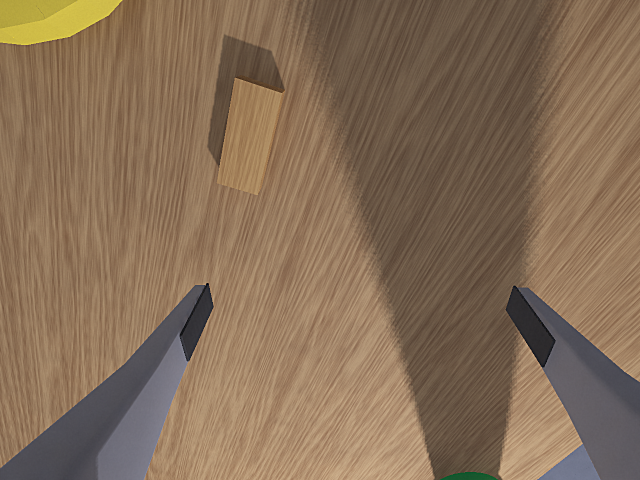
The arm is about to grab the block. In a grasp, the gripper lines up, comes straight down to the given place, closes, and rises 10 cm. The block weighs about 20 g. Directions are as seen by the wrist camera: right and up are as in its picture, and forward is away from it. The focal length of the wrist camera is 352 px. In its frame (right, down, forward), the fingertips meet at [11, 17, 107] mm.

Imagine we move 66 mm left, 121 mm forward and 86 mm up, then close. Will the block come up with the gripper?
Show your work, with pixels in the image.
Open fingertips: [167, 134] and [304, 133]
Their height above the table: 14 mm
Way in: clear.
The fingers overlap it by 3 mm from their tips.
Width at the pads: 30 mm
Once gripped, the pads press on it about 10° from head-on.
Weight: about 20 g
Center of mass: [249, 138], 4 mm horizontally from the middle of where it's gripped
The pads can hold that.
Answer: Yes.
